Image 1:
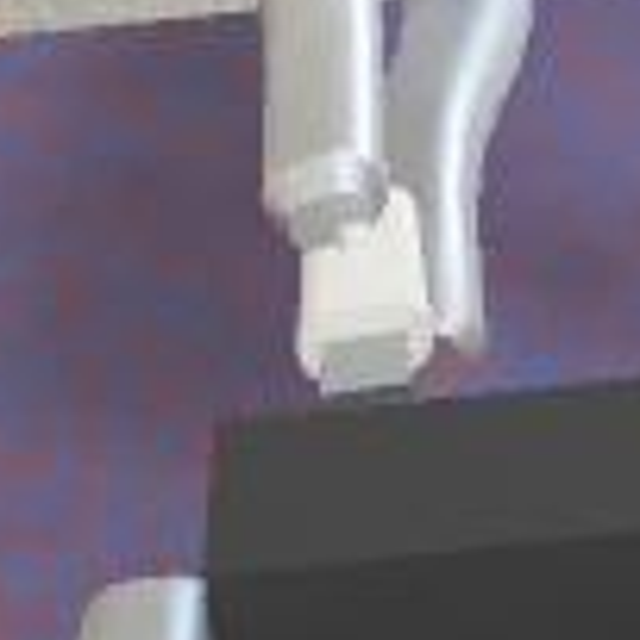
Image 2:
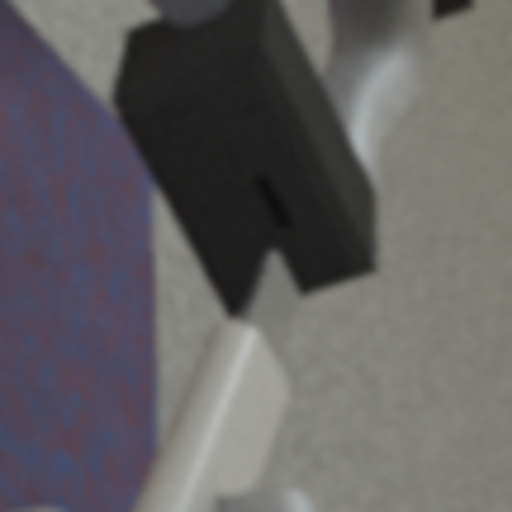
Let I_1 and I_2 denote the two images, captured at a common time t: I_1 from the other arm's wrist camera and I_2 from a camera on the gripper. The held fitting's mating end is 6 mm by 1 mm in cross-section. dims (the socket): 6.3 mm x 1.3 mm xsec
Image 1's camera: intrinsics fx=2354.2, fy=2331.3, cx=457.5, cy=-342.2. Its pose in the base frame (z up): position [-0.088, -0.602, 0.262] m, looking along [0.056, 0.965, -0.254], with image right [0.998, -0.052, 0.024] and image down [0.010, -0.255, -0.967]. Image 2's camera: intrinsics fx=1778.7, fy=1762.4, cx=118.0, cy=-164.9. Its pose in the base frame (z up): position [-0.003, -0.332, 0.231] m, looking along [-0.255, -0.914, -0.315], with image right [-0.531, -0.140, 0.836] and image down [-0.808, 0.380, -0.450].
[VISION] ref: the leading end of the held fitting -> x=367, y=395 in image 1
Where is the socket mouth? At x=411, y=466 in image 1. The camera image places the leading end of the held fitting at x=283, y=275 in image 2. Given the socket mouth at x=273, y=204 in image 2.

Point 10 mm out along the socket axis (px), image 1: x=406, y=374
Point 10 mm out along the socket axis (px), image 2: x=269, y=266
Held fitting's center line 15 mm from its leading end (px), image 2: x=236, y=395
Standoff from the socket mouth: 8 mm
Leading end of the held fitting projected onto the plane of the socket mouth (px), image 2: x=286, y=225
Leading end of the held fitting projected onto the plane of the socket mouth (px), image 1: x=369, y=468
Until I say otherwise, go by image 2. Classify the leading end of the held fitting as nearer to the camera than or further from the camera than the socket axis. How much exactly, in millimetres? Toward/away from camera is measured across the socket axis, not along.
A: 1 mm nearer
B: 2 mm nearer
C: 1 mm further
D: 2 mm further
D
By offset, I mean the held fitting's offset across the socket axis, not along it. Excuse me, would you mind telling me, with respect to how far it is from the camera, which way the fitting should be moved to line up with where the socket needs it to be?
Nearer the camera
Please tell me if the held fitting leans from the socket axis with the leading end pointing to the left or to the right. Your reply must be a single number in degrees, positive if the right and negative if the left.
13
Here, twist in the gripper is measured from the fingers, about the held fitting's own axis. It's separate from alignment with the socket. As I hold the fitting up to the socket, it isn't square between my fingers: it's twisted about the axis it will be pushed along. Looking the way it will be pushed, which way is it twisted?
Counterclockwise
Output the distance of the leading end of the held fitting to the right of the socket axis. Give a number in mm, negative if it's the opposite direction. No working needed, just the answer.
1
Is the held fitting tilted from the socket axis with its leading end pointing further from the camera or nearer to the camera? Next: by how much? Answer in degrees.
8 degrees nearer
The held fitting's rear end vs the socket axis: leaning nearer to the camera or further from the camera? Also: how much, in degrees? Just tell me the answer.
8 degrees further
